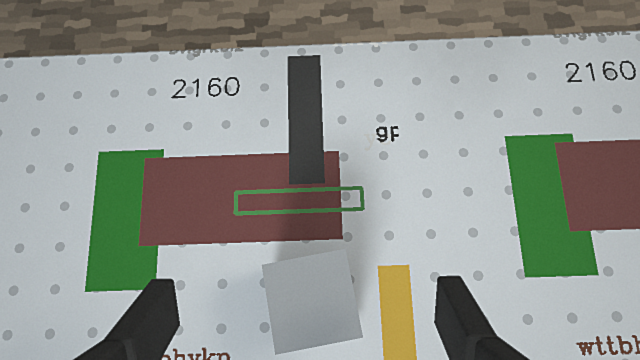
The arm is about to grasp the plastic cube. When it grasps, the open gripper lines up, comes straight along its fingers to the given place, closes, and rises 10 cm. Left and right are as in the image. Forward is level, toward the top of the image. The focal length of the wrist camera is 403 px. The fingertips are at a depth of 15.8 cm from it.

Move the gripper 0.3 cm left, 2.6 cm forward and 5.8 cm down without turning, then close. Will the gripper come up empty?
No
